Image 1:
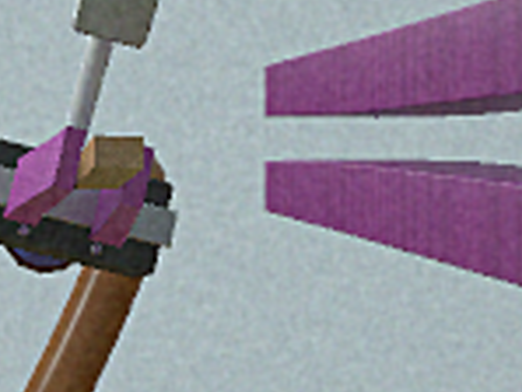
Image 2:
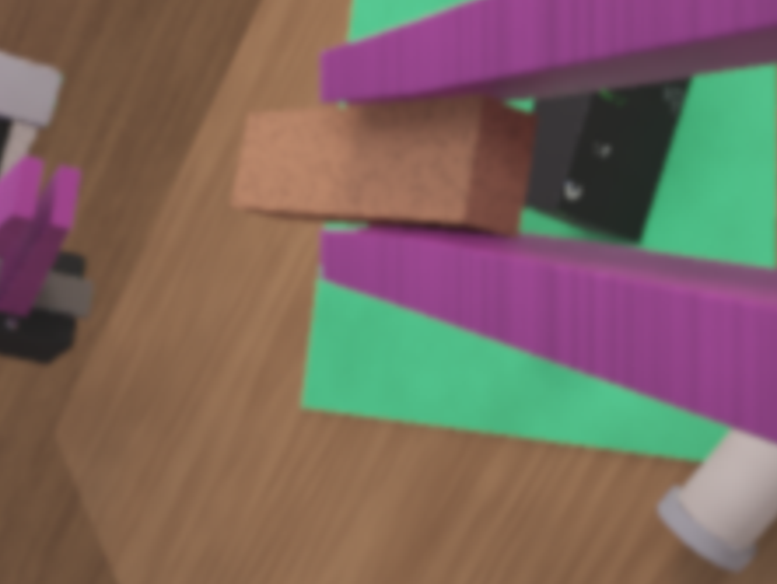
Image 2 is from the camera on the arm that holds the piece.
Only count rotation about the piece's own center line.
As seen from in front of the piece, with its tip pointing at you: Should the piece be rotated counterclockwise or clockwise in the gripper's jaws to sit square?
Clockwise
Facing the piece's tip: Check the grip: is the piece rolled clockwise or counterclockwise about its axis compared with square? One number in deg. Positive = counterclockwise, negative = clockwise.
13.4
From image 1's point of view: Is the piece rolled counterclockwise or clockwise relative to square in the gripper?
Counterclockwise
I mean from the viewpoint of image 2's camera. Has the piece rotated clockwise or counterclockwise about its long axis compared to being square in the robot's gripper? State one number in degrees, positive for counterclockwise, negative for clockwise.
-13.4
